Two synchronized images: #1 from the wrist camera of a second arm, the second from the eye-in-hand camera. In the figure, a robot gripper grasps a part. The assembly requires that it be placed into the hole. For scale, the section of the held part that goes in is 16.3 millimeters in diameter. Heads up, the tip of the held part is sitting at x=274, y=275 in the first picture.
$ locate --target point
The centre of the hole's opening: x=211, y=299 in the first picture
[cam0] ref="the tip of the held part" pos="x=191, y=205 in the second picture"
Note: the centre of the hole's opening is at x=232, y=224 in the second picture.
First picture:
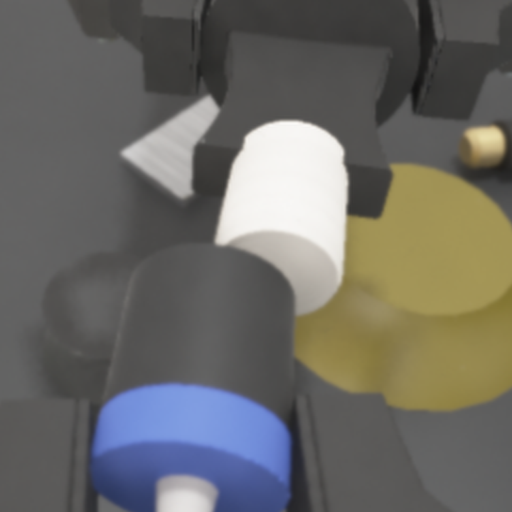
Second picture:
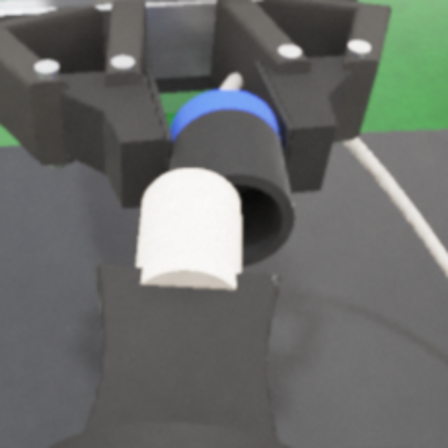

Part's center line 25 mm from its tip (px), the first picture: x=292, y=154
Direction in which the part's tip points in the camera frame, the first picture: [-0.19, 0.70, -0.69]
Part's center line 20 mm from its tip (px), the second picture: x=187, y=297
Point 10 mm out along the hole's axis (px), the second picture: x=237, y=264
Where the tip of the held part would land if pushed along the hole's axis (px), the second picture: x=191, y=201
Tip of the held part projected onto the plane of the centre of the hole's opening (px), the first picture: x=274, y=281

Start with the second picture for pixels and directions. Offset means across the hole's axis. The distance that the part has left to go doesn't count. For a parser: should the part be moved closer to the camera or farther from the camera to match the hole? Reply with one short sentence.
It should be moved farther from the camera.

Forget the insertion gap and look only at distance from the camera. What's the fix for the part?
Move it away from the camera.

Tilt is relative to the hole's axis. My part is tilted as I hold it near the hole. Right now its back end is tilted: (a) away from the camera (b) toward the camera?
a

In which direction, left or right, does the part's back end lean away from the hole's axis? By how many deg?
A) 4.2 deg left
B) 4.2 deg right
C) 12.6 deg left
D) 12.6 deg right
A

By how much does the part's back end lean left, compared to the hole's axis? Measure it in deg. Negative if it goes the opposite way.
4.2
